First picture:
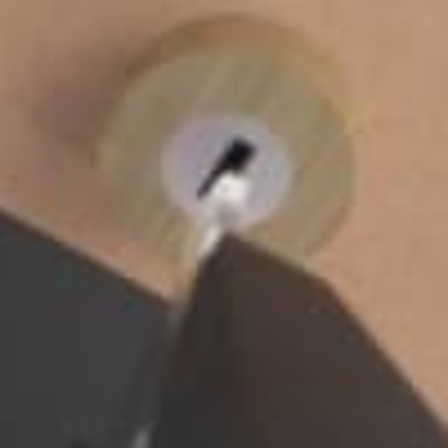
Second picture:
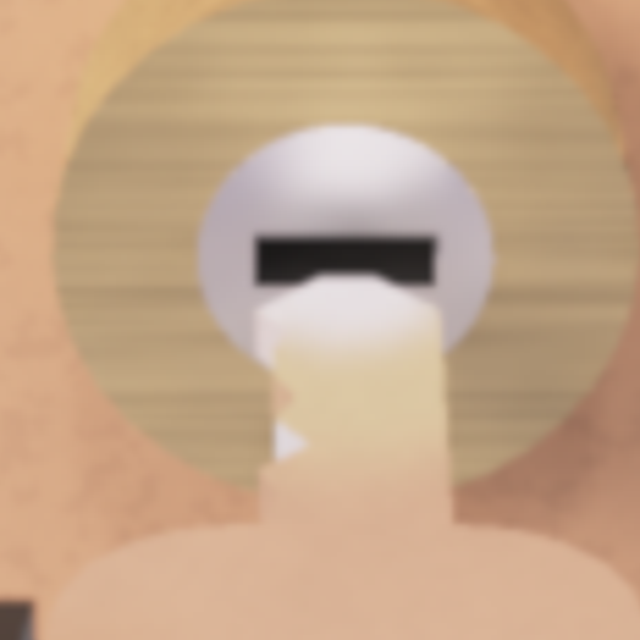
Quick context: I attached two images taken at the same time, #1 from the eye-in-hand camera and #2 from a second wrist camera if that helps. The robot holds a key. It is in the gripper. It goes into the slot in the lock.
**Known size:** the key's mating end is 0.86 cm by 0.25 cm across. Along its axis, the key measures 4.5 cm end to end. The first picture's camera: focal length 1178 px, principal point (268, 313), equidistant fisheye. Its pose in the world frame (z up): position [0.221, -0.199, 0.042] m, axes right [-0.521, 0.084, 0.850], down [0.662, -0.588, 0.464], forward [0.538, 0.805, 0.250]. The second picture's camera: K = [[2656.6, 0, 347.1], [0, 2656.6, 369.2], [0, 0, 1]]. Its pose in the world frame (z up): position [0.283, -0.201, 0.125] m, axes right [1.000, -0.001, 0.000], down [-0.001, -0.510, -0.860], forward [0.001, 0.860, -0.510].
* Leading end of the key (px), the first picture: (222, 193)
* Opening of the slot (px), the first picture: (226, 172)
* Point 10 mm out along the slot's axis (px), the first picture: (215, 219)
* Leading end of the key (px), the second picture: (347, 301)
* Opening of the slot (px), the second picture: (345, 260)
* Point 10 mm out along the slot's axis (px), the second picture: (345, 362)
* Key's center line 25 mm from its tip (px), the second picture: (347, 606)
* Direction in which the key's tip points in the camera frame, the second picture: [0.00, -0.51, 0.86]
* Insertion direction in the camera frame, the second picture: [0.00, -0.51, 0.86]
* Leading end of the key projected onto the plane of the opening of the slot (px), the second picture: (347, 257)
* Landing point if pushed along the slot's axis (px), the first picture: (226, 173)

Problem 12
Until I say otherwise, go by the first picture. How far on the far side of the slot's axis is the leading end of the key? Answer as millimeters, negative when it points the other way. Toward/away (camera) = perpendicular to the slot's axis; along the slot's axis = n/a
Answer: 0.2

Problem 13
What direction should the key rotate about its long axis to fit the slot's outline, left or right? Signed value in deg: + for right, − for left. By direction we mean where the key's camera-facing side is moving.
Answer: 0

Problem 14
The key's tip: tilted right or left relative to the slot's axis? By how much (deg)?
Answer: 0°

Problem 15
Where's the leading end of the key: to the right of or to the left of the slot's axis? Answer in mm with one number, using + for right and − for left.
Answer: 0.1
